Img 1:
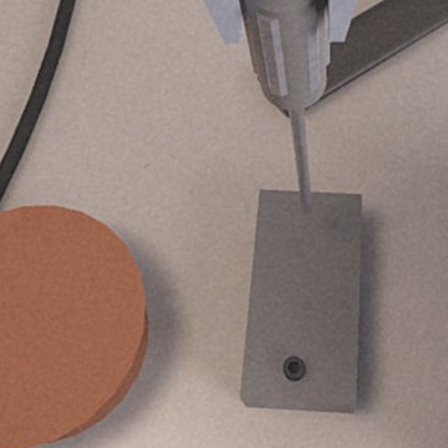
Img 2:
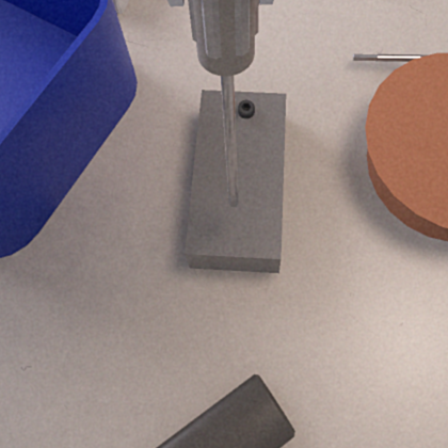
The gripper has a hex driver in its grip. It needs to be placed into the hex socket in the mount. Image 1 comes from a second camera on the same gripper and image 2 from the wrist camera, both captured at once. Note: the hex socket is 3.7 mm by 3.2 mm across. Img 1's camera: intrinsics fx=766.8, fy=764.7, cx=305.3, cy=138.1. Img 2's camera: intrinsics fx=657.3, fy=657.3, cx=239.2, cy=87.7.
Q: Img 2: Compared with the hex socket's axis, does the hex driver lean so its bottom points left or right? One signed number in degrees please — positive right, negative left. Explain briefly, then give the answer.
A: Bottom at (233, 203)
50 mm back along its center line: (229, 126)
If it were straight, that would be at (228, 138)
The difference has a component of 2.2 px right
At about 3.88 px/mm, that's 2.2 / 3.88 = 0.6 mm
Its upper end leans asin(0.6 / 50) = 1° that way, so its bottom points left
Final answer: -1
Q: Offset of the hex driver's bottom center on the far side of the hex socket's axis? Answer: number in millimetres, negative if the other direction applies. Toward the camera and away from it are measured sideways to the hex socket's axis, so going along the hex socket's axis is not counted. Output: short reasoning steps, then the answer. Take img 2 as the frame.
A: Bottom at (233, 203), hex socket at (246, 106)
Gap along the axis ≈ 13.2 mm
Pushed straight in, it lands at (234, 216)
Its miss has a component of 108.6 px closer to the camera
Scale that way ≈ 2.6 px/mm
Offset = 108.6 / 2.6 = 41.8 mm
Final answer: -41.8
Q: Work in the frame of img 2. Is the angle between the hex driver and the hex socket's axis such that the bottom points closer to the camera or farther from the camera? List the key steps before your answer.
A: If it were straight, the hex driver would be seen about 19° from end-on
It's seen about 23° from end-on
Its upper end leans 23 - 19 = 4° farther from the camera, so its bottom points closer to the camera
Final answer: closer
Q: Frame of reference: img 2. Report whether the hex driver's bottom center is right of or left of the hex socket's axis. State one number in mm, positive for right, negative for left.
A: -6.0
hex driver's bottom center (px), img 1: (307, 209)
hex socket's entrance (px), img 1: (293, 367)
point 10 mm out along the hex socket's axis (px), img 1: (292, 360)
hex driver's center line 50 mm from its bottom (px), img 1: (300, 144)
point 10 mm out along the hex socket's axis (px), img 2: (245, 93)
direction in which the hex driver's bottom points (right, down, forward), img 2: [0.01, 0.55, 0.84]
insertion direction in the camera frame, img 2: [0.02, 0.49, 0.87]
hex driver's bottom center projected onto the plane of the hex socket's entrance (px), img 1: (308, 225)
